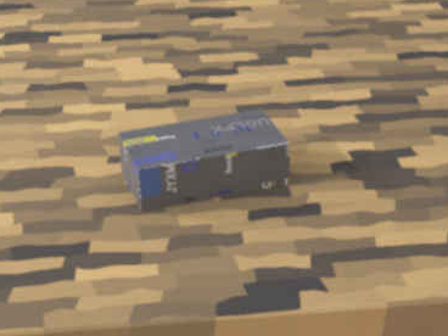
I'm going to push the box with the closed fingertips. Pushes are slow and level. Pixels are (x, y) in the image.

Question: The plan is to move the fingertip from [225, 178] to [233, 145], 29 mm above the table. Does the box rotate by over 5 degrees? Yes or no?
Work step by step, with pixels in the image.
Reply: In the image, it goes mostly up.
The center of mass is at [204, 158]. Projected to the push's height, it's at [203, 145].
The push's line passes right of the center of mass.
Pushing up, right of the center of mass, turns it counterclockwise.
Answer: Yes
